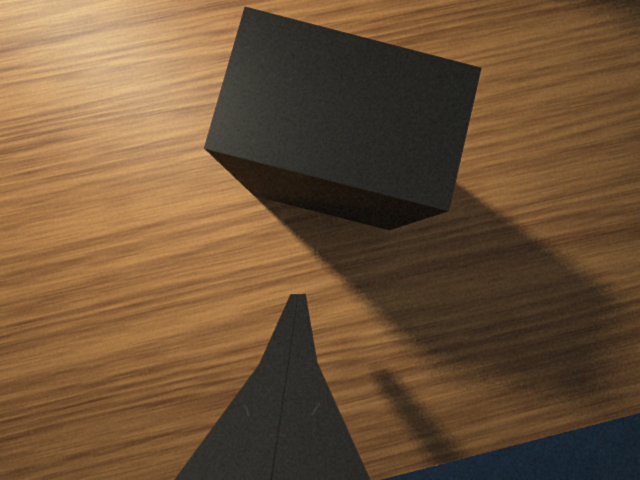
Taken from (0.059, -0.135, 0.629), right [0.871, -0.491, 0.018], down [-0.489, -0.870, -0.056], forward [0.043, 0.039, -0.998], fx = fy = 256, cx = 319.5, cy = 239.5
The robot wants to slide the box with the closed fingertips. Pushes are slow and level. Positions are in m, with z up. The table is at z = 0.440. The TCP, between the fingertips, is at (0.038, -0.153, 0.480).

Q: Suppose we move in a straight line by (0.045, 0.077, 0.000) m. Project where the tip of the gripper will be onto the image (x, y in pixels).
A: (300, 147)

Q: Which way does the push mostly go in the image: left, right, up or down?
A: up

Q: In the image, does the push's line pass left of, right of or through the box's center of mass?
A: Left of it

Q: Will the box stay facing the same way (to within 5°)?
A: No

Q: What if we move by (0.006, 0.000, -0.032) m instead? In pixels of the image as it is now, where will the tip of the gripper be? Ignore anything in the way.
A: (308, 287)
